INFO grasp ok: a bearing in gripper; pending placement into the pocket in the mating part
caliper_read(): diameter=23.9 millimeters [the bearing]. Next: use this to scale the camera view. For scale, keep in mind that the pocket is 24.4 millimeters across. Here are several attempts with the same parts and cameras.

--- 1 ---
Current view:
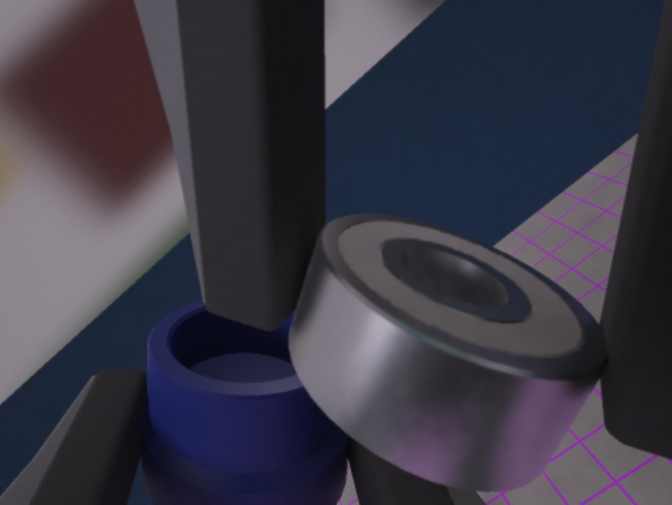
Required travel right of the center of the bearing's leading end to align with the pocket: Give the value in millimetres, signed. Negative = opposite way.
-19.7
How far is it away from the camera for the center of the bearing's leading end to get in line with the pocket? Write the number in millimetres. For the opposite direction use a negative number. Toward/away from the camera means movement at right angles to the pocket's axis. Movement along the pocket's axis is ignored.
28.1
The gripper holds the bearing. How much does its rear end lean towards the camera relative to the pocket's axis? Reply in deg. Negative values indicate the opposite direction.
7
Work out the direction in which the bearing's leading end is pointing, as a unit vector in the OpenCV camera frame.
[-0.22, 0.91, 0.34]

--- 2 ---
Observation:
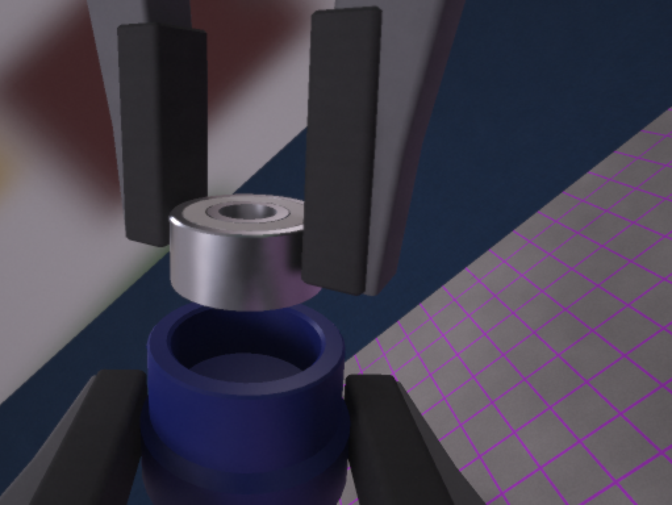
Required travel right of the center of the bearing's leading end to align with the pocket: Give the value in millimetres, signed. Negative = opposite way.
0.0
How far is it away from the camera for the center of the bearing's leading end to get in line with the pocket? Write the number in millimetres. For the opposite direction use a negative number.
0.0
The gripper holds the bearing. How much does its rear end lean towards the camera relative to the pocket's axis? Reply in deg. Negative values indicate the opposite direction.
0
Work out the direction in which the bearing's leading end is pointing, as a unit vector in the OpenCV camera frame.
[-0.01, 0.98, 0.21]

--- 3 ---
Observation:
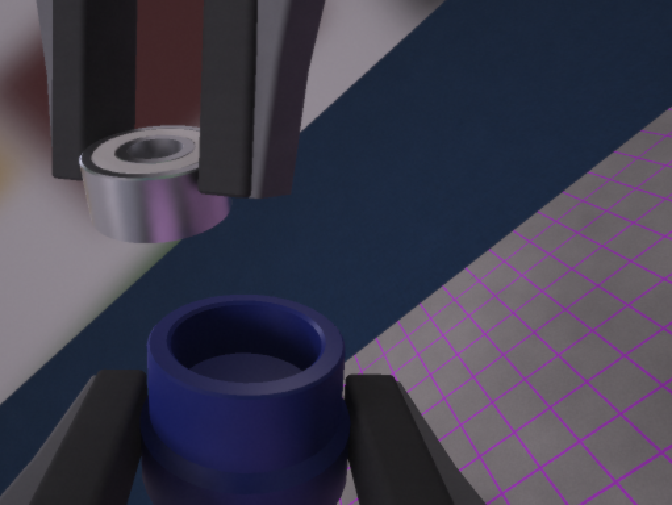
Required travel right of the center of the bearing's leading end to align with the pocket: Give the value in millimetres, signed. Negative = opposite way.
13.7
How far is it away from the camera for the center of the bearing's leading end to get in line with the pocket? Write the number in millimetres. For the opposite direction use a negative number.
-9.9
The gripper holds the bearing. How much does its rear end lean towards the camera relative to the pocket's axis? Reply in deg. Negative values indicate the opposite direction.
13
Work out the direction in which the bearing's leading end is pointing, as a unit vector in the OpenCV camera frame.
[0.04, 0.90, 0.43]

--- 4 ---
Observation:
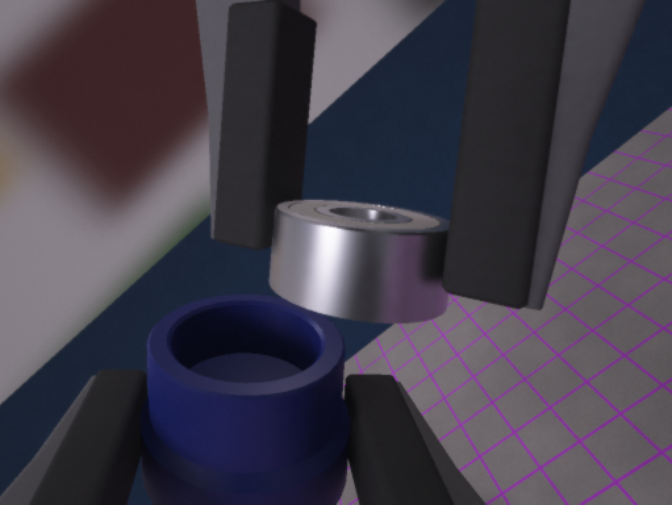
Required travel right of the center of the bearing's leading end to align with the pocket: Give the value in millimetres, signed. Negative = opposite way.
-15.9
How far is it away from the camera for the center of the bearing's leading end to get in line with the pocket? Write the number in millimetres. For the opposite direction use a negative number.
7.2
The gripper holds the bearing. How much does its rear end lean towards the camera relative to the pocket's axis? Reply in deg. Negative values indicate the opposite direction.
-6
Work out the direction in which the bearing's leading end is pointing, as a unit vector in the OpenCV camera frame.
[-0.07, 0.99, 0.11]

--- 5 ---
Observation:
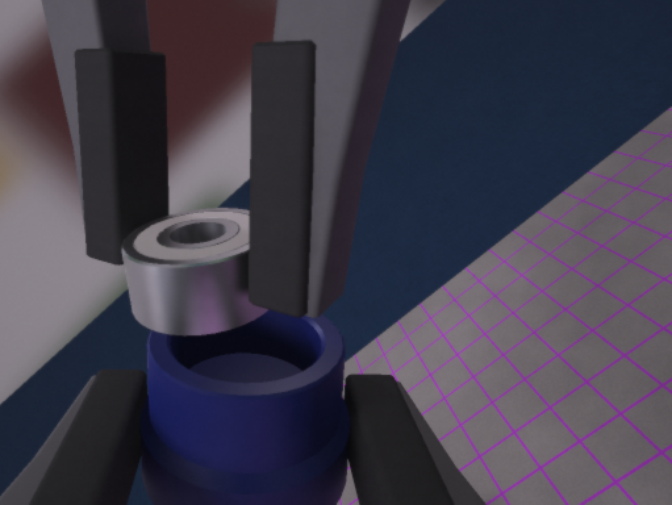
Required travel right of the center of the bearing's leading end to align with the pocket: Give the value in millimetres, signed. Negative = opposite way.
6.4
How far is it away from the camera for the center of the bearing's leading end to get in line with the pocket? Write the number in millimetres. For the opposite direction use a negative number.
-1.5
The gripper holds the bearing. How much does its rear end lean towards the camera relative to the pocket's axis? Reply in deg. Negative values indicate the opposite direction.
3
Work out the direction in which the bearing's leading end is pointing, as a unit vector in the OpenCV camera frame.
[0.10, 0.96, 0.27]

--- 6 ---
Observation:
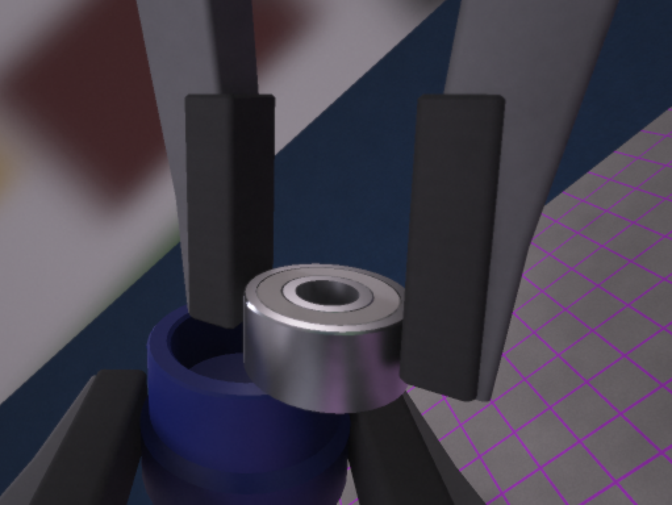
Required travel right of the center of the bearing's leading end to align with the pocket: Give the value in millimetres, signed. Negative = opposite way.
-12.2
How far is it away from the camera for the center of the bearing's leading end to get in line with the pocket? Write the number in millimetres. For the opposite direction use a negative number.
6.7
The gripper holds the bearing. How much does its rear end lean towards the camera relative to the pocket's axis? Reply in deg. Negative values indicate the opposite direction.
-1
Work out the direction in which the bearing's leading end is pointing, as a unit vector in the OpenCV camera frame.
[0.00, 0.98, 0.19]

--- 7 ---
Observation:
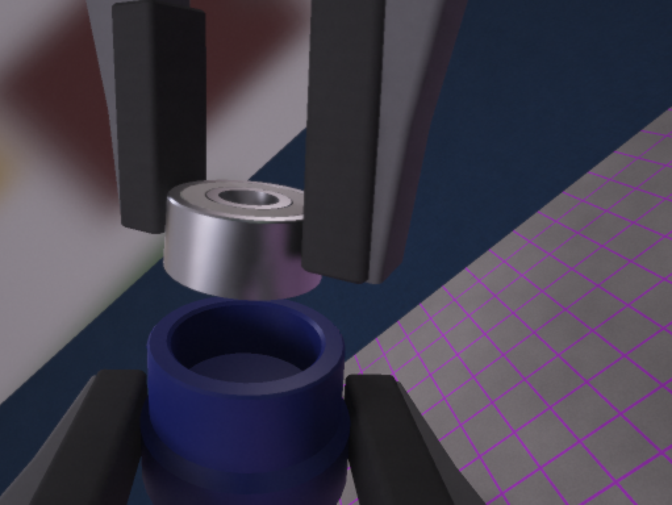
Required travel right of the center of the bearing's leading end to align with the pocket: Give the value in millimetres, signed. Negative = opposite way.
0.7
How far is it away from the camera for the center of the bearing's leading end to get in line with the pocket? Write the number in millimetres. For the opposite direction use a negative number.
2.3
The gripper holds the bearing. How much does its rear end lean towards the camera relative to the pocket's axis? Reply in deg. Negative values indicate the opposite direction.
0
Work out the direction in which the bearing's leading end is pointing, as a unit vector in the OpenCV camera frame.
[-0.09, 0.97, 0.21]

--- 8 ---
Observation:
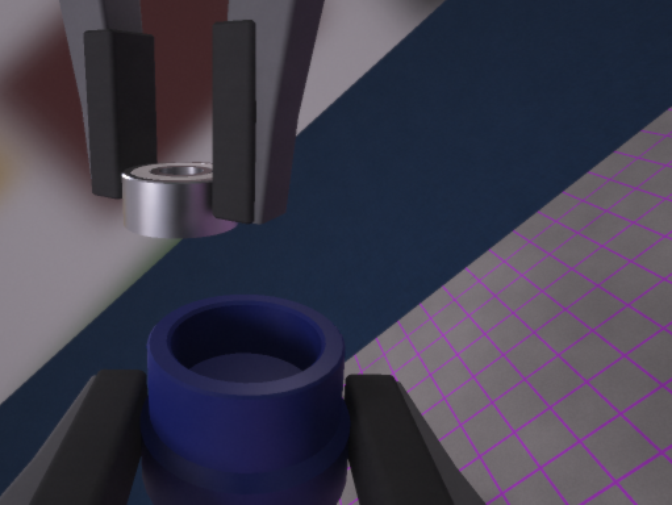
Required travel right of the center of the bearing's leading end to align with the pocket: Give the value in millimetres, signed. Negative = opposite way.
11.6
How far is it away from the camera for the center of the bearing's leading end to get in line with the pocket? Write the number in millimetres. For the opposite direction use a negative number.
-26.4
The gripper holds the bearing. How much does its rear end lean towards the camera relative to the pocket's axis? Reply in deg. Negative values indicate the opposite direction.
0
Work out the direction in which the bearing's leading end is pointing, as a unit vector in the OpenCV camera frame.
[-0.01, 0.98, 0.21]
